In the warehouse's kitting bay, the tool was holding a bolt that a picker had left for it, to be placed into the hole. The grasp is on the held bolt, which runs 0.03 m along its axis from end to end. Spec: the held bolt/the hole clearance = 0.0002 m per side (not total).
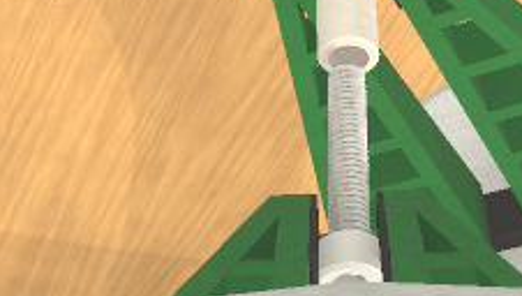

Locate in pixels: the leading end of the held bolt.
(346, 75)
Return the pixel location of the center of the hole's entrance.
(348, 58)
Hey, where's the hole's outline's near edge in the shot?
(348, 45)
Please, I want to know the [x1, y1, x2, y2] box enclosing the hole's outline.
[328, 45, 369, 71]
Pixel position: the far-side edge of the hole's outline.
(349, 71)
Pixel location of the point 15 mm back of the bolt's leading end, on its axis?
(348, 170)
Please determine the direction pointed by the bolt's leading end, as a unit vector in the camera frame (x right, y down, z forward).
[0.02, -0.73, 0.69]
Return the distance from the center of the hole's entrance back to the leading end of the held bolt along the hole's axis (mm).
2
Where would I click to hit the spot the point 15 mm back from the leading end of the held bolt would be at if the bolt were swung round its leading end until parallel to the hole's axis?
(351, 171)
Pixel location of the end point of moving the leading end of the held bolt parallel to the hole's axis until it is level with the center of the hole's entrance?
(346, 63)
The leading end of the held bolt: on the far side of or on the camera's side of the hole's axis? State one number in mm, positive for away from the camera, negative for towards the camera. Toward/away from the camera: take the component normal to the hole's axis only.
1
